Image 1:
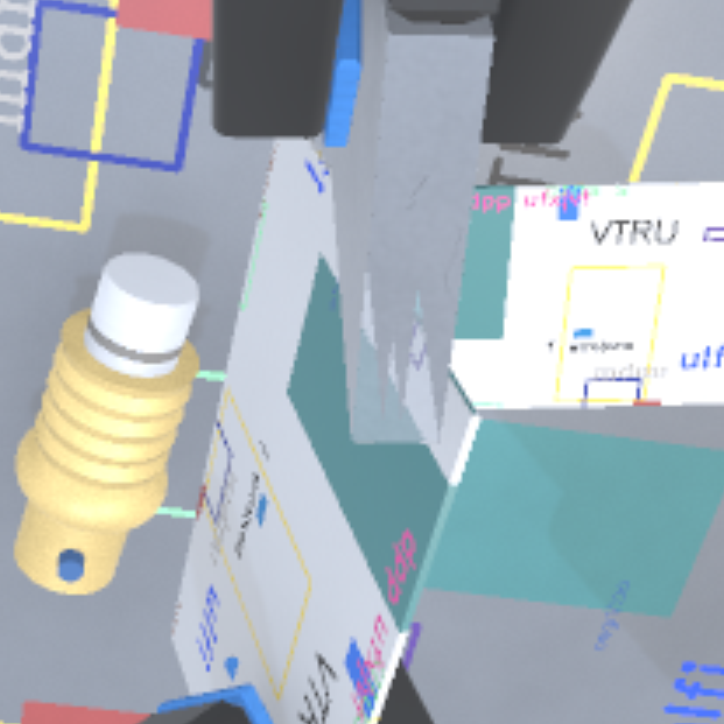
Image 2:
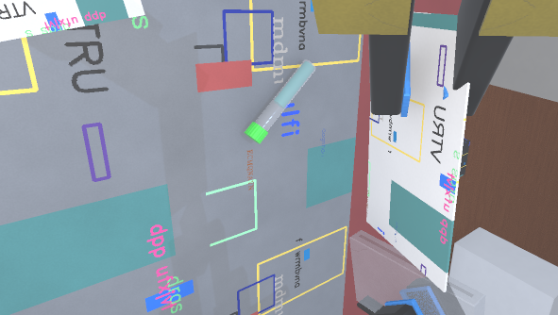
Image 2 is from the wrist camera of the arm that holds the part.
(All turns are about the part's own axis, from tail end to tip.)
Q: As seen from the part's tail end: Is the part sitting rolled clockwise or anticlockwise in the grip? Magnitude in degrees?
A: Anticlockwise, 30 deg
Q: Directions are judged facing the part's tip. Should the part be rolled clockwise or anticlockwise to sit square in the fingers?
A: Anticlockwise
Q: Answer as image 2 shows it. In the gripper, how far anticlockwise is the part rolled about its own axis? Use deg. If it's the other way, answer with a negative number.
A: +30
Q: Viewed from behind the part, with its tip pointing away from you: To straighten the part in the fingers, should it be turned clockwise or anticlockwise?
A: Clockwise
